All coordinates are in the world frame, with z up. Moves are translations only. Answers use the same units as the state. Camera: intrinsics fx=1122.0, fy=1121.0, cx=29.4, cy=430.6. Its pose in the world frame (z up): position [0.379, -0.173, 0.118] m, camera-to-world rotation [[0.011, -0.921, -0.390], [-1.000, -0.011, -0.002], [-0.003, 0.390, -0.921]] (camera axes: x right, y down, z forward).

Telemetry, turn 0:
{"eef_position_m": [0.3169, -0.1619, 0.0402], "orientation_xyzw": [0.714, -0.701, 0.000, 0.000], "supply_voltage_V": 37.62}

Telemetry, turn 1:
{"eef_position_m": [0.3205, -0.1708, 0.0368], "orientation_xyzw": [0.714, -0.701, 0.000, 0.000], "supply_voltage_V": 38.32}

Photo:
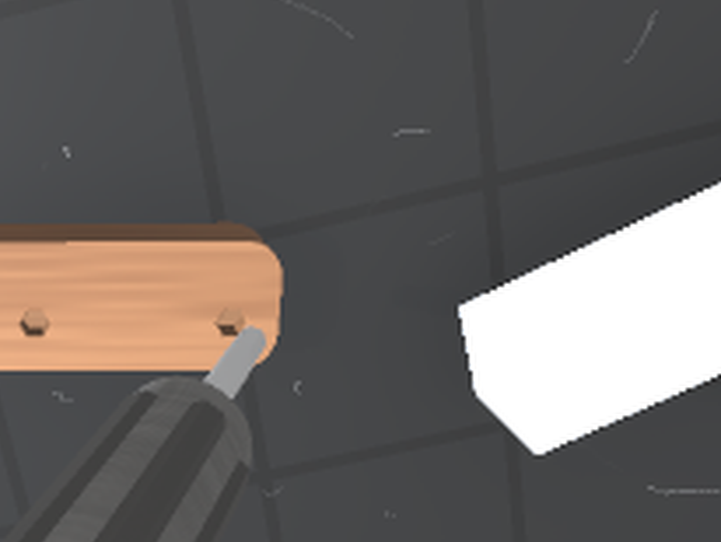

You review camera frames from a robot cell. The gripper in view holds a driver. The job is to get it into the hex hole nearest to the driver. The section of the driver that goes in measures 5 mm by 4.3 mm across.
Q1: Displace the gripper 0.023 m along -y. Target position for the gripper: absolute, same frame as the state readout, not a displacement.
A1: [0.3205, -0.1938, 0.0368]

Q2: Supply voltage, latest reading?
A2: 38.32 V

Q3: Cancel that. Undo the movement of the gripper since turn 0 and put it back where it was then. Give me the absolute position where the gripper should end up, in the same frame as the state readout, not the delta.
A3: [0.3169, -0.1619, 0.0402]

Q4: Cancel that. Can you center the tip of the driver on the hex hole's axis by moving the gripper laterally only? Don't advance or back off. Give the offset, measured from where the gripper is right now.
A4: [-0.0036, -0.0003, 0.0000]
